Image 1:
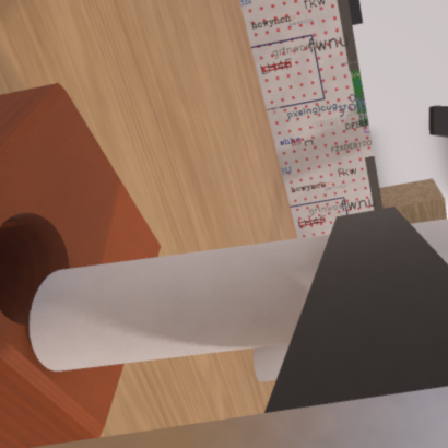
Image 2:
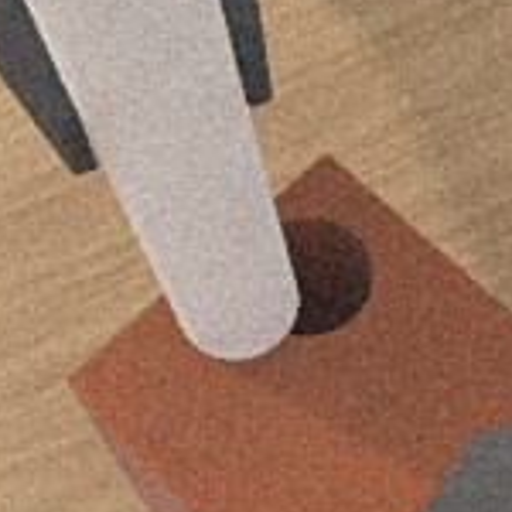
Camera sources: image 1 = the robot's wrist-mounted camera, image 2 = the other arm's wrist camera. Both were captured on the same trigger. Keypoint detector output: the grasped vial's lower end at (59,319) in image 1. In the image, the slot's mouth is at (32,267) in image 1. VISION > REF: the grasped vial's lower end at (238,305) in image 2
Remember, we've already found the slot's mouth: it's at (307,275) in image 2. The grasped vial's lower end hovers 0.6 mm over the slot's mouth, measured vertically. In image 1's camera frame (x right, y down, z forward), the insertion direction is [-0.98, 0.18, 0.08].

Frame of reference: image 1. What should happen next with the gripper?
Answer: Tilt the grasped vial's back end 2° toward the top of the picture, pivoting on its tip. Shift the grasped vial 12.1 mm toward the top of the picture and 6.6 mm to the near side. Then guide it straight in.
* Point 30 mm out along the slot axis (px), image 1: (165,244)
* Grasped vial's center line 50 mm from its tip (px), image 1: (277,291)
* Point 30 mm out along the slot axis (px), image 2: (295,193)
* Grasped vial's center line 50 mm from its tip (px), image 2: (187,170)
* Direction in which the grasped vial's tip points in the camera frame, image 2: [0.01, 0.35, 0.94]
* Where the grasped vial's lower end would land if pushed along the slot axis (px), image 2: (239,306)
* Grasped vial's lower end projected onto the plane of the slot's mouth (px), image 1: (57,319)
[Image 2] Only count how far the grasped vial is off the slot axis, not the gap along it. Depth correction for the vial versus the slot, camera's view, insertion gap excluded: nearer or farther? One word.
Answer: farther
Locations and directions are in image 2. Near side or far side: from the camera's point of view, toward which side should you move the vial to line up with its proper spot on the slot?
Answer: Far side
